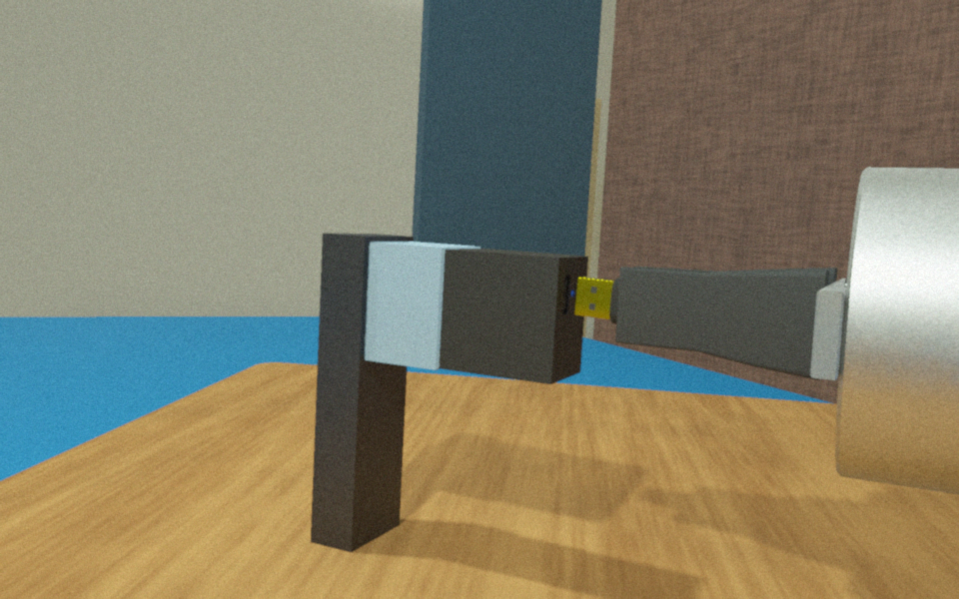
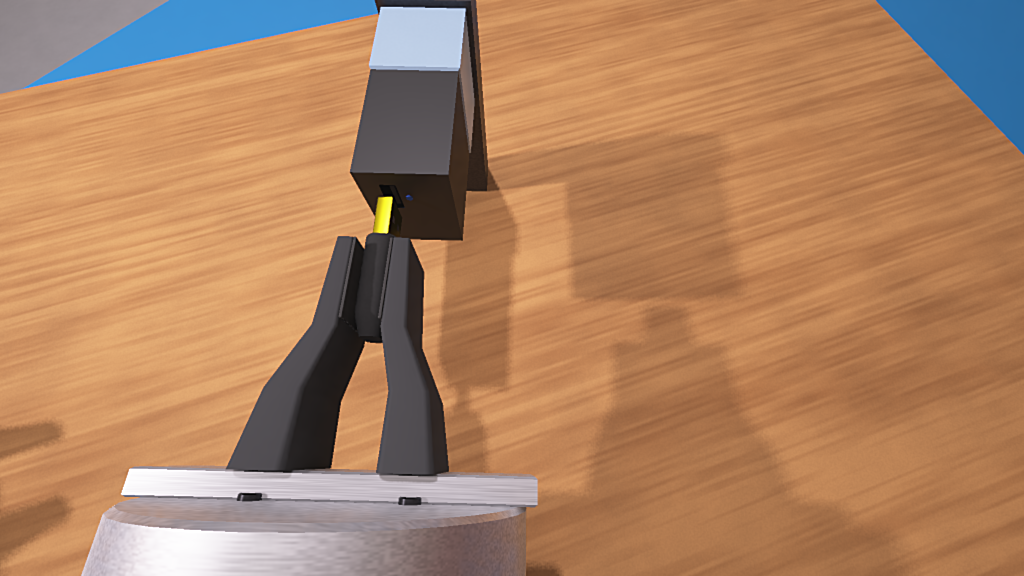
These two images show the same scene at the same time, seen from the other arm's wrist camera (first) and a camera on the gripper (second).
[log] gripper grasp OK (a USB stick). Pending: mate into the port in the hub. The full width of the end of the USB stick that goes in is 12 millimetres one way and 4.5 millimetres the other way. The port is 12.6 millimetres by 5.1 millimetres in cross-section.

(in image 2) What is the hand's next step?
It's lined up and straight, so slide it straight in.
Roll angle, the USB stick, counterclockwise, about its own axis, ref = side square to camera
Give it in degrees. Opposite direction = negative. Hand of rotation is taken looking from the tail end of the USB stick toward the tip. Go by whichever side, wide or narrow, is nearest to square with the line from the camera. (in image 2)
18.3
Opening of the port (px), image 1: [566, 294]
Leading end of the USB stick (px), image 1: [578, 295]
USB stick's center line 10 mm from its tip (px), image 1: [608, 299]
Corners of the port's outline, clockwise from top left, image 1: [565, 275], [570, 274], [568, 313], [562, 315]
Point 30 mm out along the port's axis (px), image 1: [660, 303]
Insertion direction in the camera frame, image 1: [-0.90, -0.09, 0.43]
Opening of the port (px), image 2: [392, 197]
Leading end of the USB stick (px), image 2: [390, 207]
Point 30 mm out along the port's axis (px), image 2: [378, 287]
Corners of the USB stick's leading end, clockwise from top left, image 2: [377, 196], [393, 196], [402, 217], [388, 217]
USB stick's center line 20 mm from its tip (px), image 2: [382, 267]
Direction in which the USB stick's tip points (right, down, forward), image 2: [0.02, -0.94, 0.34]
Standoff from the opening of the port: 3.8 mm
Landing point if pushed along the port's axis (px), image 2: [392, 196]
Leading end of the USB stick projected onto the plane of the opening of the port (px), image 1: [566, 294]
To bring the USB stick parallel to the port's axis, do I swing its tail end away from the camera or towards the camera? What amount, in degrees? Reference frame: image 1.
0.2° towards
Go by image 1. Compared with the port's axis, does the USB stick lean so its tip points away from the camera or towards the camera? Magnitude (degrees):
0.2° towards
